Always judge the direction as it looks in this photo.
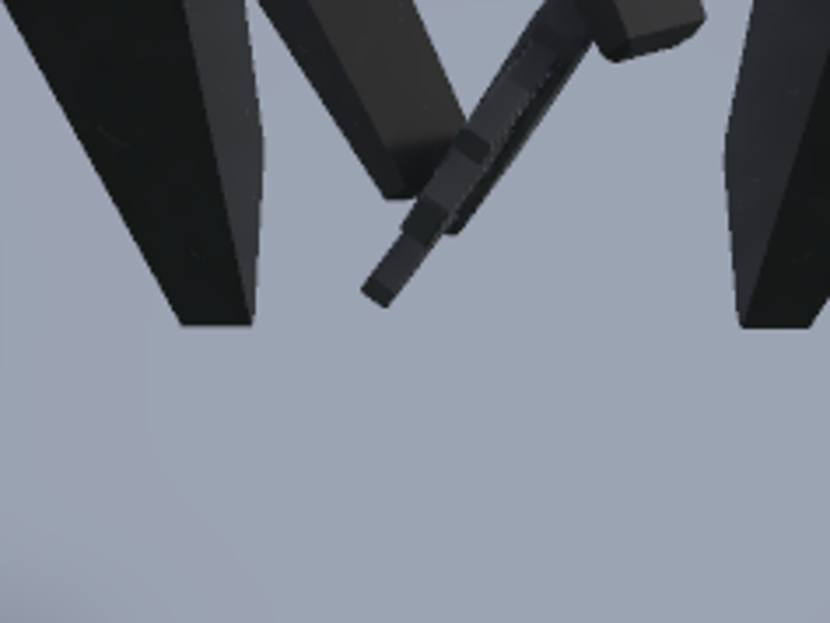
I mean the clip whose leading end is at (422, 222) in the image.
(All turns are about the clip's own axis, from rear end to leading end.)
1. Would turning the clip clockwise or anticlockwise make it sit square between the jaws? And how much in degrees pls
clockwise, 18°
